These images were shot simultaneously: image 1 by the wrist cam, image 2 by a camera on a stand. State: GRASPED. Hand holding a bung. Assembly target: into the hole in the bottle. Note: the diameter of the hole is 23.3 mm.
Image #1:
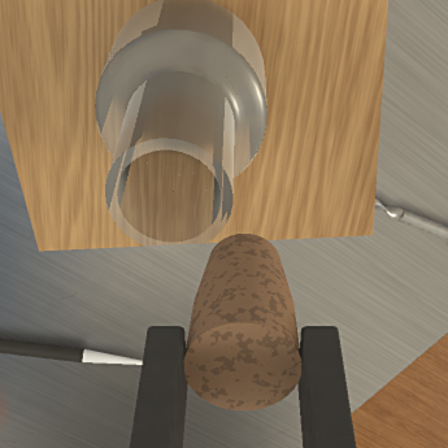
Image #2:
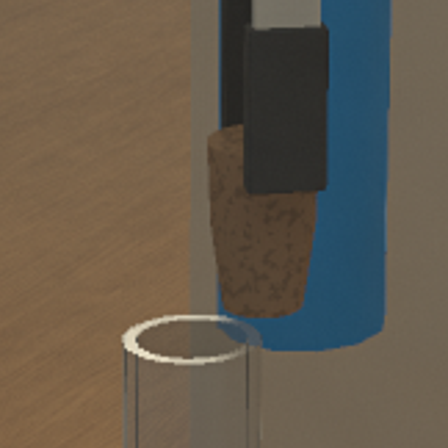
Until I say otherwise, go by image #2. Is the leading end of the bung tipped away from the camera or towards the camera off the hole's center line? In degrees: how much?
away, 1°
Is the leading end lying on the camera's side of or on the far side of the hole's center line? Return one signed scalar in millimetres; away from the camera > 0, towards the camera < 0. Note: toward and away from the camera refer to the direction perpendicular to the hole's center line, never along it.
19.6
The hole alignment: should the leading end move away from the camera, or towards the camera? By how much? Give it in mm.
towards, 19.6 mm
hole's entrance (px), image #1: x=169, y=198
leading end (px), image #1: x=244, y=264
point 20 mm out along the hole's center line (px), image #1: x=161, y=247
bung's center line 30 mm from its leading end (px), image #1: x=243, y=345
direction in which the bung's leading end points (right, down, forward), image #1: [0.01, -0.64, 0.77]
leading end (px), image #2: x=262, y=304
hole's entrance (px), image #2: x=192, y=338
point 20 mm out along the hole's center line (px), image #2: x=192, y=247
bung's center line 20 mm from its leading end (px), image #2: x=263, y=216
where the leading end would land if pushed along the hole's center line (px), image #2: x=262, y=305
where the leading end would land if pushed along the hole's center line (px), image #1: x=244, y=263
